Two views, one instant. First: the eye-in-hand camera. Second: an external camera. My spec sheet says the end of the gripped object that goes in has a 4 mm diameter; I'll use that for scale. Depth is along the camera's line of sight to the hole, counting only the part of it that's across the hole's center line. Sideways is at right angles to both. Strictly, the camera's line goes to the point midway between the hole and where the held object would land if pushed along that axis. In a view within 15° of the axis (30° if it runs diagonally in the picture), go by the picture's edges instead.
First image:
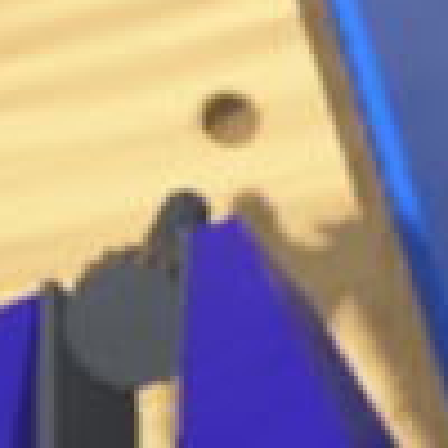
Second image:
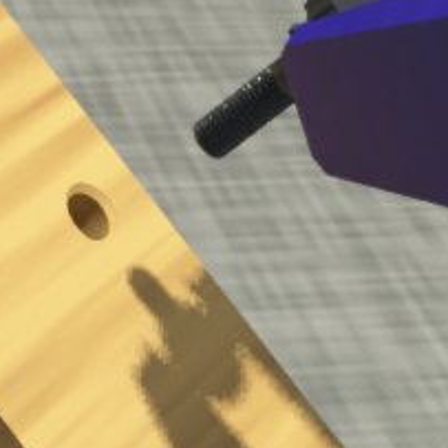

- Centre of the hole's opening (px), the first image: (228, 123)
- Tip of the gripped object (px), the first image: (187, 210)
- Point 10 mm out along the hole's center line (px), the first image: (210, 164)
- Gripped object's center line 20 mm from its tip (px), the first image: (134, 321)
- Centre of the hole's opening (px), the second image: (93, 212)
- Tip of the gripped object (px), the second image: (209, 140)
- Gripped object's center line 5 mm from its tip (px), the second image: (246, 111)
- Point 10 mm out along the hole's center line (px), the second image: (162, 159)
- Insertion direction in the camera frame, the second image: [-0.61, 0.56, 0.56]
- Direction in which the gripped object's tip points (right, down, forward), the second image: [-0.61, 0.56, 0.56]
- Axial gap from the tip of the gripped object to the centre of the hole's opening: 16.2 mm
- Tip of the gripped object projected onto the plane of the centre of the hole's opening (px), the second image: (95, 228)
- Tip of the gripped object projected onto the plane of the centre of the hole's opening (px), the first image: (219, 140)
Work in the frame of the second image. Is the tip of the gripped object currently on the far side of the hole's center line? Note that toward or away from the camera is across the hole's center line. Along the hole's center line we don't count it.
No
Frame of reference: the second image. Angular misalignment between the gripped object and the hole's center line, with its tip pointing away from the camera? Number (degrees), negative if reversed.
0
